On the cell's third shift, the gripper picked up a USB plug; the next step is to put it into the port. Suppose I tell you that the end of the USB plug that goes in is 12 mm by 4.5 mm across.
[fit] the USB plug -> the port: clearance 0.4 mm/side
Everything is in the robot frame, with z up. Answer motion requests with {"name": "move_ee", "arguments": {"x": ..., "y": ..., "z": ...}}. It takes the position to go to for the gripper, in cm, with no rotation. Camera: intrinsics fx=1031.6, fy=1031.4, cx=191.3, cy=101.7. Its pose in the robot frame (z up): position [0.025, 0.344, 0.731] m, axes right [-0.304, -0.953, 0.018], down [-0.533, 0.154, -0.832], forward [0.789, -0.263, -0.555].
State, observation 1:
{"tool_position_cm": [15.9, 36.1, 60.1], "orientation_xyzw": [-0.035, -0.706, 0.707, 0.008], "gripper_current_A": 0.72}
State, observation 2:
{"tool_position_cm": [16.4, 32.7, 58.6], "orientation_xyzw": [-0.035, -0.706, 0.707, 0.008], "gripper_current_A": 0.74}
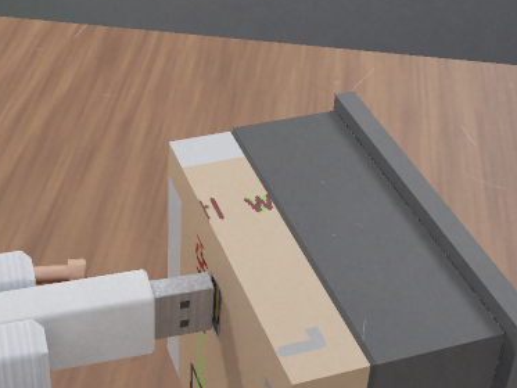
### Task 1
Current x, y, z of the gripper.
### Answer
[16.4, 32.7, 58.6]
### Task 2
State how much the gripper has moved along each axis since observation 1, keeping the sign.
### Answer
[0.5, -3.4, -1.5]
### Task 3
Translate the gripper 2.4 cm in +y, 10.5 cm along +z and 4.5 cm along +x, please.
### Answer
{"name": "move_ee", "arguments": {"x": 20.9, "y": 35.1, "z": 69.1}}
